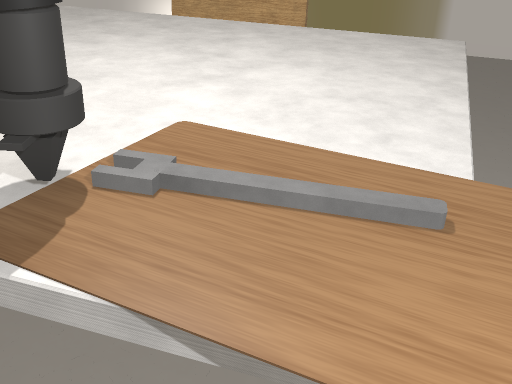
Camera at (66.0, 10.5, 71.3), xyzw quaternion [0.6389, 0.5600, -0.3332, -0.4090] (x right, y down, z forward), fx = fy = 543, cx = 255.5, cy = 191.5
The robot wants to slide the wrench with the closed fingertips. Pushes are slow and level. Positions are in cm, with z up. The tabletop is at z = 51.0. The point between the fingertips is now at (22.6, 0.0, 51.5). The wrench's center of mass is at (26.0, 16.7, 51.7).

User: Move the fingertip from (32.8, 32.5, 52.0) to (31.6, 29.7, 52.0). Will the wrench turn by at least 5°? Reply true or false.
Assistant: false
